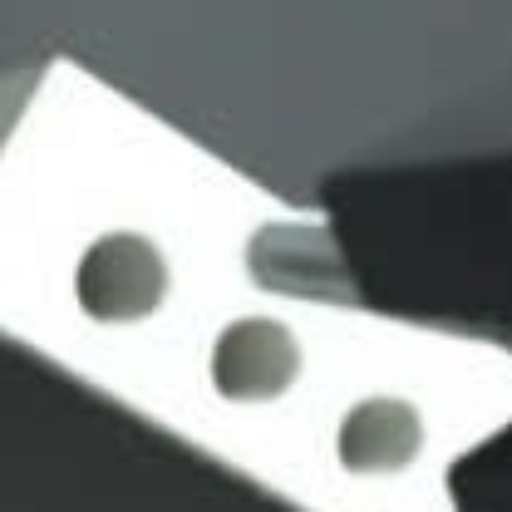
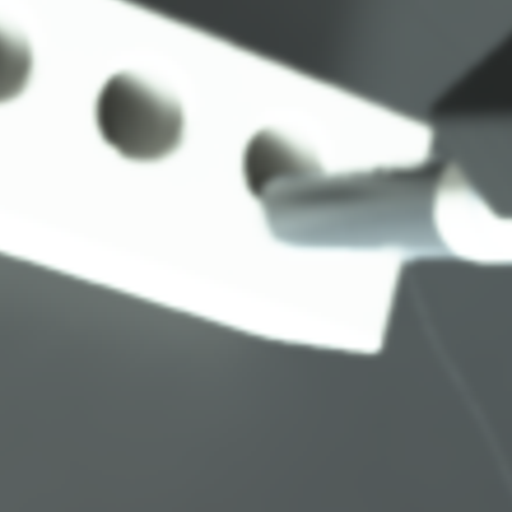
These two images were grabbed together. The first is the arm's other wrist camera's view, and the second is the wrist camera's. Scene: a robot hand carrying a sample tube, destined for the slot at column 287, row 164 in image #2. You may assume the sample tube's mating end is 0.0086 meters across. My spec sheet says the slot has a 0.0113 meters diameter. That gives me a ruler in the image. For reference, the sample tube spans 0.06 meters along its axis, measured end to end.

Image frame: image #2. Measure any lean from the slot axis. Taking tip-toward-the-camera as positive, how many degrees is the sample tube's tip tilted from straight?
3.0 degrees
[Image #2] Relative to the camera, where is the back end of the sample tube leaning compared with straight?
Away from the camera
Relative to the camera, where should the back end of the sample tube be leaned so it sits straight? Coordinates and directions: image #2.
Toward the camera
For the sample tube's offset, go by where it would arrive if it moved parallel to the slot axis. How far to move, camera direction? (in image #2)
9 mm away from the camera.
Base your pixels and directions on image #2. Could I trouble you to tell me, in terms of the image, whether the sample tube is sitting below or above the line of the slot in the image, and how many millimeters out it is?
Below, 6 mm
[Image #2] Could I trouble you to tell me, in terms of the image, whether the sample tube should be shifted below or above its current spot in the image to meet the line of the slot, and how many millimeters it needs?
Above, 6 mm
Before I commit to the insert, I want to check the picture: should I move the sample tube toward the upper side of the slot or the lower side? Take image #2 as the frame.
Move it toward the upper side in the picture.
